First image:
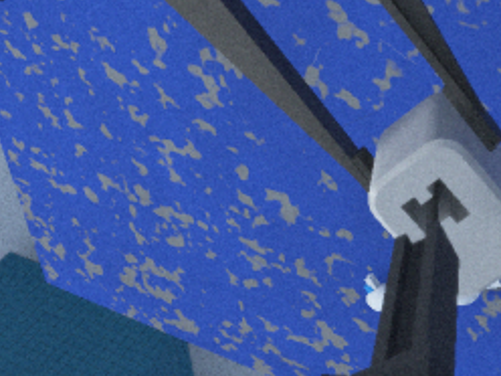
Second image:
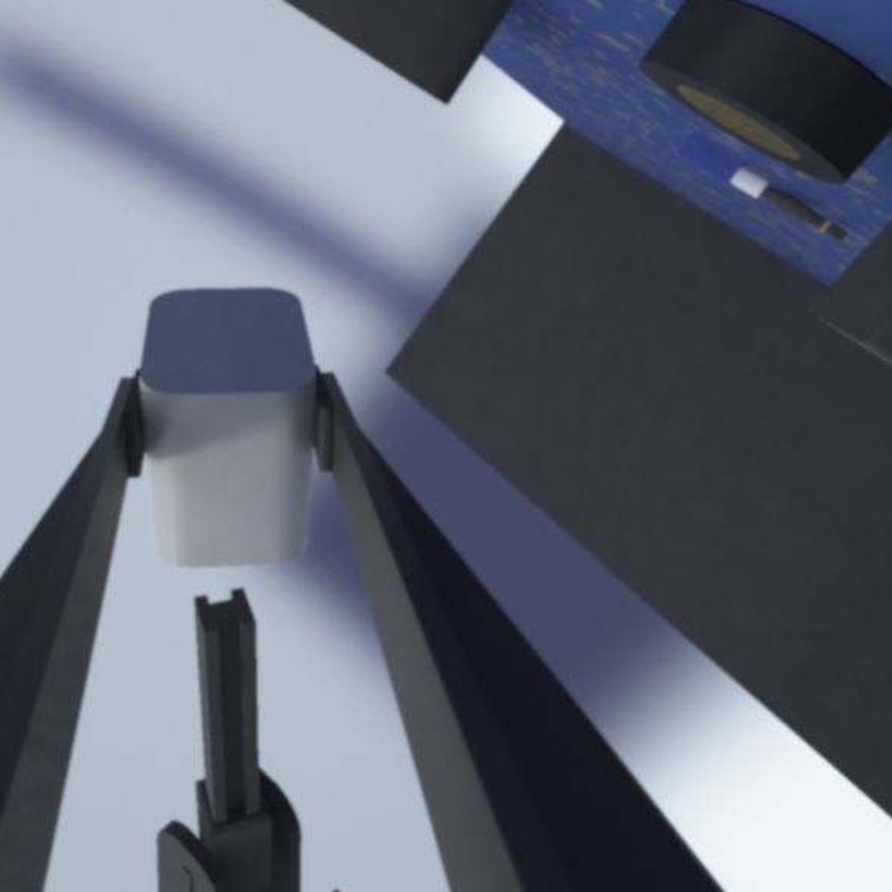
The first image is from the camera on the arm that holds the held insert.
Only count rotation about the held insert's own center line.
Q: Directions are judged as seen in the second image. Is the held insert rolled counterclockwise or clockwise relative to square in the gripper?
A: clockwise
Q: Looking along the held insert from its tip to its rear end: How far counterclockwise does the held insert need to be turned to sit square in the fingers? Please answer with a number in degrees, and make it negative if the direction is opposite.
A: 29.2
